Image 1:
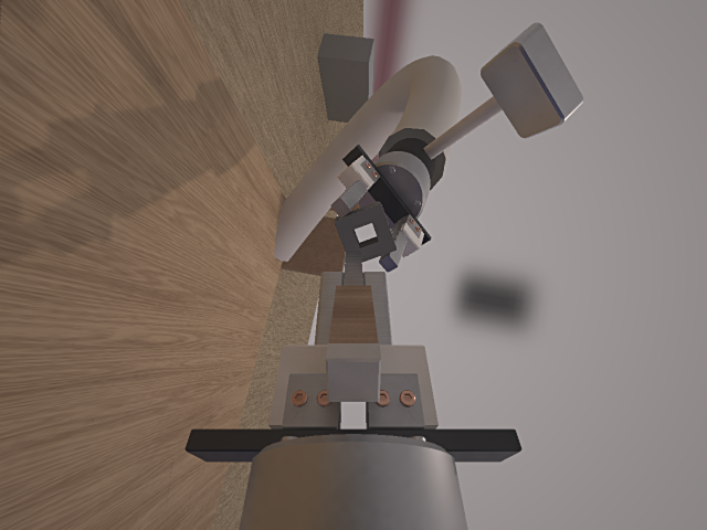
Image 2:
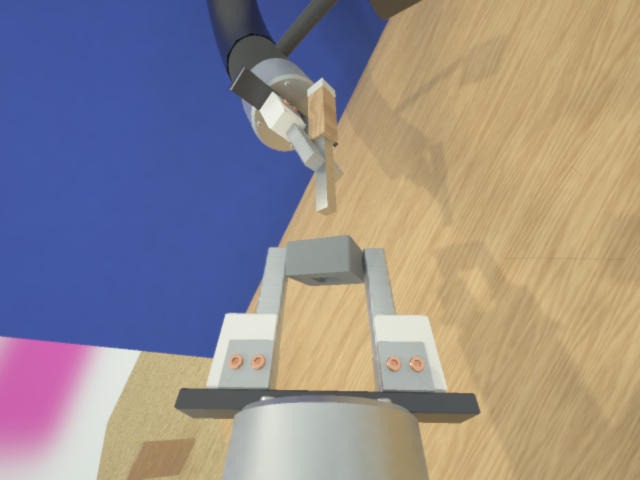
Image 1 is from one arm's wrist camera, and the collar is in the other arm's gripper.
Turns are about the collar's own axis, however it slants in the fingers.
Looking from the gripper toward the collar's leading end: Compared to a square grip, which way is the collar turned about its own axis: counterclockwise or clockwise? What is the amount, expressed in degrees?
Counterclockwise, 19.7°
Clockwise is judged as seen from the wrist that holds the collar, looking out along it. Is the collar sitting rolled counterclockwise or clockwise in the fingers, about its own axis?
Counterclockwise
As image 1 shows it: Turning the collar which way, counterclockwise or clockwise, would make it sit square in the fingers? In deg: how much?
Counterclockwise, 19.7°
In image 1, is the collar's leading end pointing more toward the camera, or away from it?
Toward
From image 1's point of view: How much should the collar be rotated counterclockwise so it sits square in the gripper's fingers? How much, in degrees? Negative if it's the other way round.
19.7
